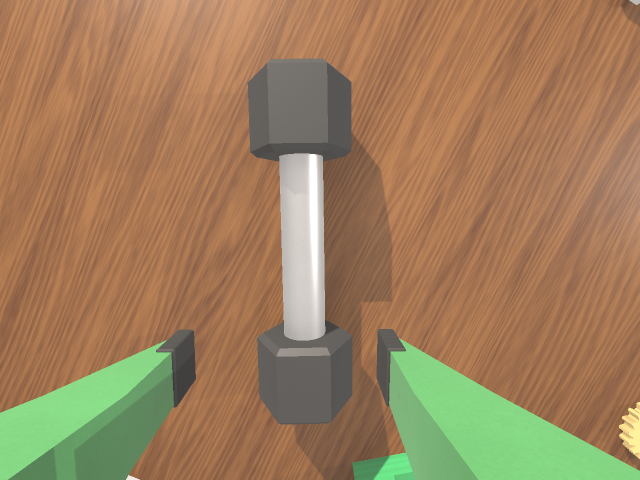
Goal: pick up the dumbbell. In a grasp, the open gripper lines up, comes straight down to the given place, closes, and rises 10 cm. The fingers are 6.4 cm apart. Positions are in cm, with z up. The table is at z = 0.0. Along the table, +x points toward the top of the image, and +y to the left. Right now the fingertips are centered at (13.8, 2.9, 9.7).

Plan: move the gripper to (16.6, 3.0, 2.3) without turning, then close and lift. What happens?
It's held firmly, and lifts cleanly.

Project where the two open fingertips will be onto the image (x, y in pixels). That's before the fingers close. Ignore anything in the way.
(238, 247) and (351, 247)
